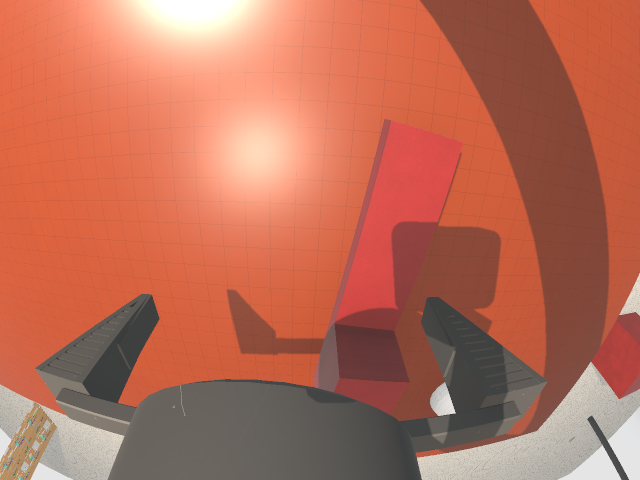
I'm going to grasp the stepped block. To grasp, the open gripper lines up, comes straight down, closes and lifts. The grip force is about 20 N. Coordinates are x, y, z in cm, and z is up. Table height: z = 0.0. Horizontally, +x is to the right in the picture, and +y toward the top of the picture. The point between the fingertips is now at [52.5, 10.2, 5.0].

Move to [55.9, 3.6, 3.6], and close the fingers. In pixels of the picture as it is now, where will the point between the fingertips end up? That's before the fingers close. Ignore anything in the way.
[357, 389]

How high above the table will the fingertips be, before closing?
3.6 cm

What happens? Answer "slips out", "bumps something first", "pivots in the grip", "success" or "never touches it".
success

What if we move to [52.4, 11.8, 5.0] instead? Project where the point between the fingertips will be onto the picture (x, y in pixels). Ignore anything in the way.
[279, 276]

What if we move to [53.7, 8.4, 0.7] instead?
[316, 287]
